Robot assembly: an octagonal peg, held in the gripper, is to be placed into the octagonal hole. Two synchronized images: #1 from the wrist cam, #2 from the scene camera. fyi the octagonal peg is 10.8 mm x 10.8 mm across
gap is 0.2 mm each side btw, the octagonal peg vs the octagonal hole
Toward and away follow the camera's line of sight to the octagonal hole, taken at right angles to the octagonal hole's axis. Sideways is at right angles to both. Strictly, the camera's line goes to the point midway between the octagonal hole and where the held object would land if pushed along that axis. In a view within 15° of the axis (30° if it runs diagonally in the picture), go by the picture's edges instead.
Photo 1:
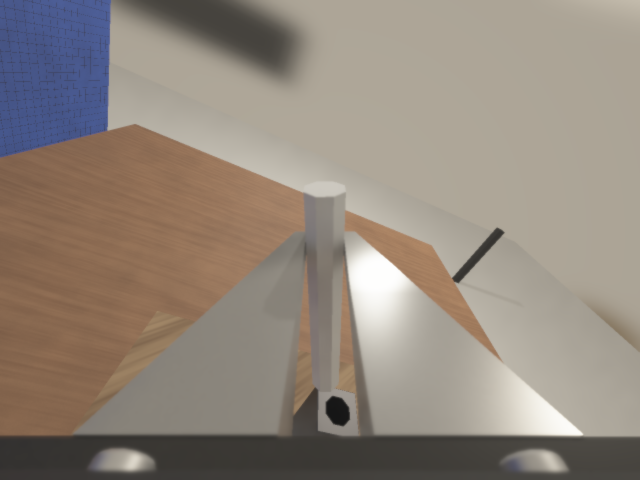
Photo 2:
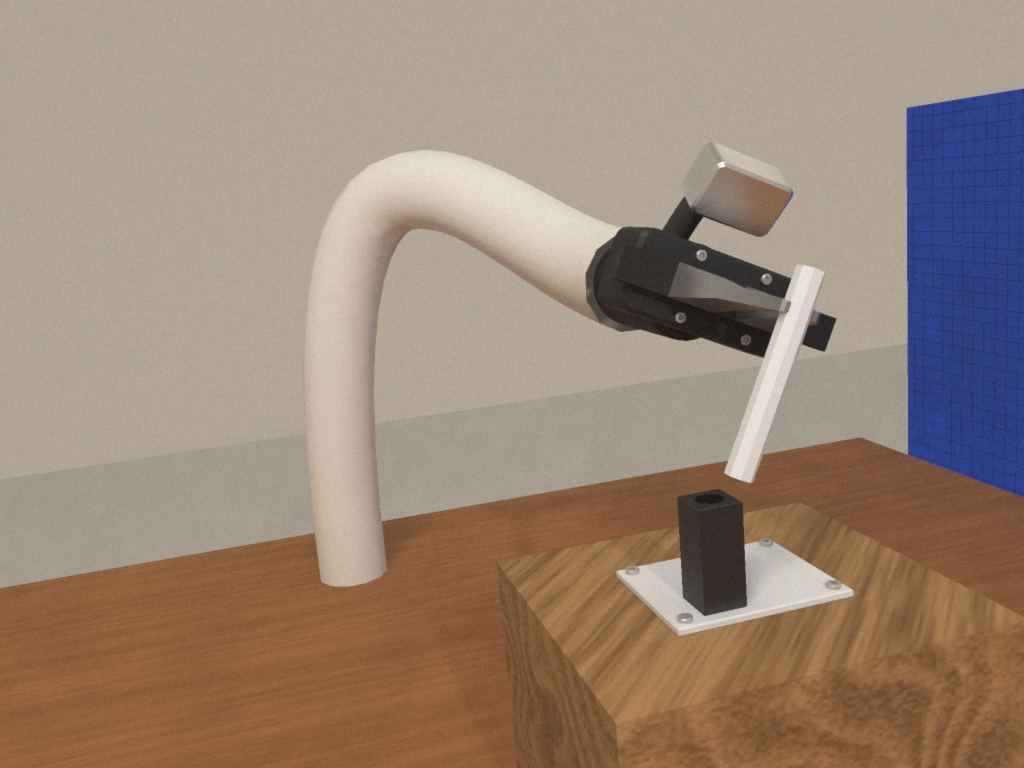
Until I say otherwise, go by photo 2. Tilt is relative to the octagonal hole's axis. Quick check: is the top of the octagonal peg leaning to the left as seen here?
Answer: No.

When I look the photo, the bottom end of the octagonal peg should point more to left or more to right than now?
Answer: right

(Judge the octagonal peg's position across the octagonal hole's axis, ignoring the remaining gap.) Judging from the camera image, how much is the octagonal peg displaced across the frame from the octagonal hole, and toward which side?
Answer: 12 mm toward the right

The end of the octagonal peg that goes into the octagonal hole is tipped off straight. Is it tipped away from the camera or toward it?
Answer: toward

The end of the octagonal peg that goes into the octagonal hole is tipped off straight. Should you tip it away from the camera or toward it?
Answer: away

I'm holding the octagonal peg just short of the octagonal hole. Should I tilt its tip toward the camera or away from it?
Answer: Away from the camera.

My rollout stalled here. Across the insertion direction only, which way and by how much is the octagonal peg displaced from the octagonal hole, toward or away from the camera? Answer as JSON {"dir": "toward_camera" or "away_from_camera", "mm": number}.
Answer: {"dir": "toward_camera", "mm": 1}

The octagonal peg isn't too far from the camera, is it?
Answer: No, it isn't.

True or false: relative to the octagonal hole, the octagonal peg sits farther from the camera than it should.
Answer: False
